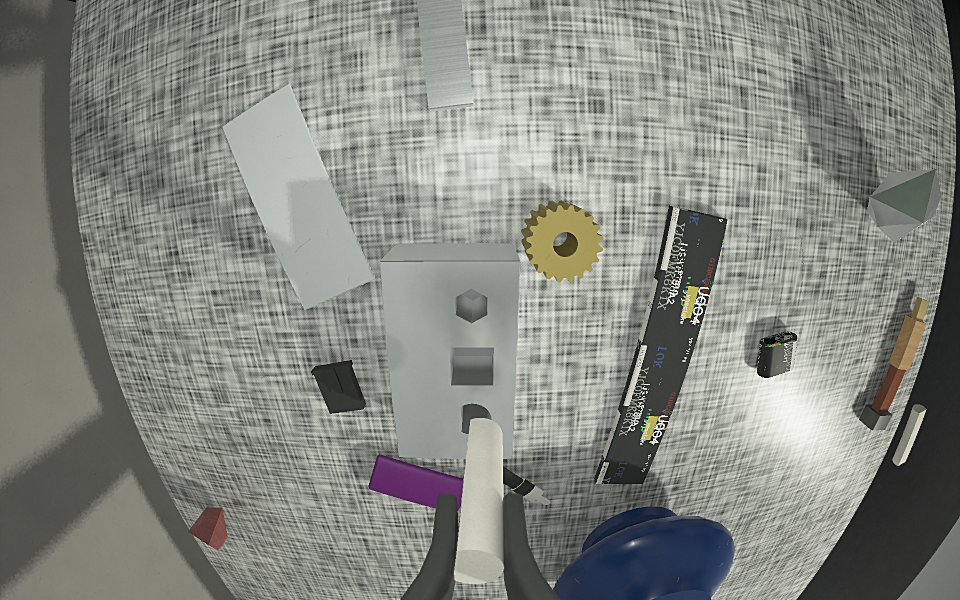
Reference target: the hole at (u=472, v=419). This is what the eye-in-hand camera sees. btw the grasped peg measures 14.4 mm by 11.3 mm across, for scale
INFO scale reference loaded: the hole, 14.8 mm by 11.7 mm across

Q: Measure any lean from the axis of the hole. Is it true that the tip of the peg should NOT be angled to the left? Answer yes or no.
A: no
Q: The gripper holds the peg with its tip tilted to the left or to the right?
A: The tip is tilted to the right.
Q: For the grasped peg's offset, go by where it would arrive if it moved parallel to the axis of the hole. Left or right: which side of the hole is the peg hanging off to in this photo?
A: right
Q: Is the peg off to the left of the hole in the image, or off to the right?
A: It's off to the right.
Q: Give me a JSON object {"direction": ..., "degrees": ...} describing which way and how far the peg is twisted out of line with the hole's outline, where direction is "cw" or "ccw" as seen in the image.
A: {"direction": "cw", "degrees": 6}
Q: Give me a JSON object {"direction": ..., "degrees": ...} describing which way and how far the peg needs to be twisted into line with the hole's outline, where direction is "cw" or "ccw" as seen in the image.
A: {"direction": "ccw", "degrees": 6}
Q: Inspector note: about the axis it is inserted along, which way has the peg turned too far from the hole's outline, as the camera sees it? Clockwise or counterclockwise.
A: clockwise
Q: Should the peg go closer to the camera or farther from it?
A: Farther
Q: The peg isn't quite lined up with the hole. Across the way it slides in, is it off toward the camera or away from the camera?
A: toward
